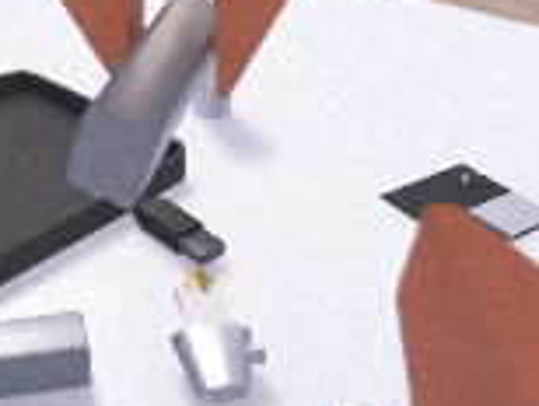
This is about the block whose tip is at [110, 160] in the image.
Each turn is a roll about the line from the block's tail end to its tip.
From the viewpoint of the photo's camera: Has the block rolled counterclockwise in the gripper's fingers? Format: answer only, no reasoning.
No

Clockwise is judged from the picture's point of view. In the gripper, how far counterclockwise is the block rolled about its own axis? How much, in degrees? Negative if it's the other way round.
-18

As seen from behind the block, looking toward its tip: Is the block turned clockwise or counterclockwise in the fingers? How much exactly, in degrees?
Counterclockwise, 18°
